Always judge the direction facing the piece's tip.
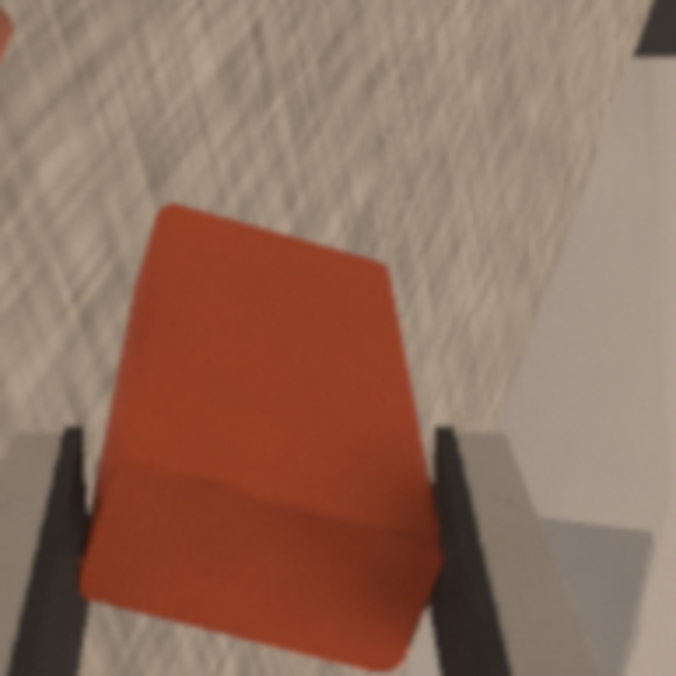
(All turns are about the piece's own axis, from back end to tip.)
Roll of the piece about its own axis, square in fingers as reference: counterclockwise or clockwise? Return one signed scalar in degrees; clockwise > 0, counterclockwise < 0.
-17.0

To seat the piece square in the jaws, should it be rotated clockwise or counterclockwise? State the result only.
Clockwise
